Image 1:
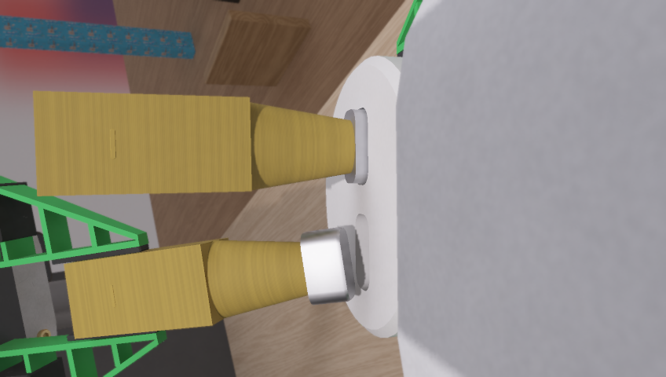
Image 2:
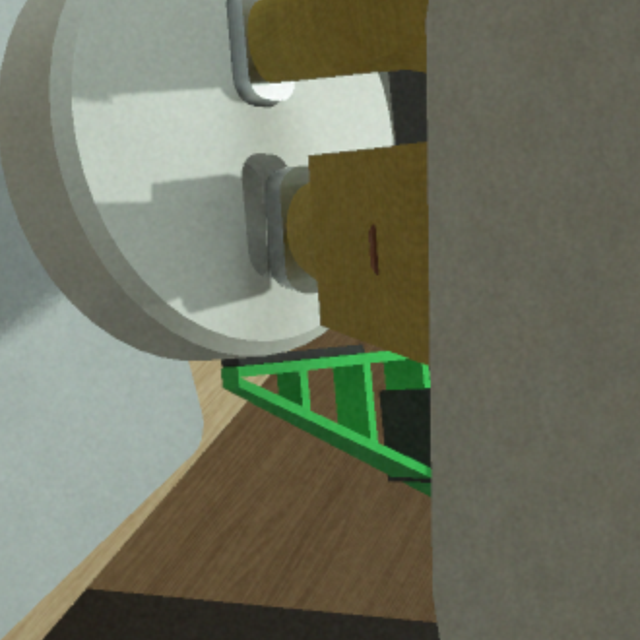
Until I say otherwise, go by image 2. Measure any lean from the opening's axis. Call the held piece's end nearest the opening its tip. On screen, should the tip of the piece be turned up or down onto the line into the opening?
down
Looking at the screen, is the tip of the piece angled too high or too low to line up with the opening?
Too high
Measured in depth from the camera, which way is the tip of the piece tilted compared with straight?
Away from the camera
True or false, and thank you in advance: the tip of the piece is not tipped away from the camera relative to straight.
False
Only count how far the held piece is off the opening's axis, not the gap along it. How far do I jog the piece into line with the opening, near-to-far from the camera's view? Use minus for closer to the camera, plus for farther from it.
-0.7 mm
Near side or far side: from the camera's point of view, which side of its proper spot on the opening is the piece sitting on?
Far side
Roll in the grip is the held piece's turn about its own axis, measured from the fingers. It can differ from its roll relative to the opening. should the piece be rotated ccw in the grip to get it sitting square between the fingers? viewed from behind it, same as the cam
no
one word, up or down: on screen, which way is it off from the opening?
down
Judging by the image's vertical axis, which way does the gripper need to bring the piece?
Up
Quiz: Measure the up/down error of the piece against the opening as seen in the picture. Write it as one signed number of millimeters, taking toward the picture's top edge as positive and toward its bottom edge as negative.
-2.6 mm
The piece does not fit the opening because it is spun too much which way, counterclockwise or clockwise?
counterclockwise
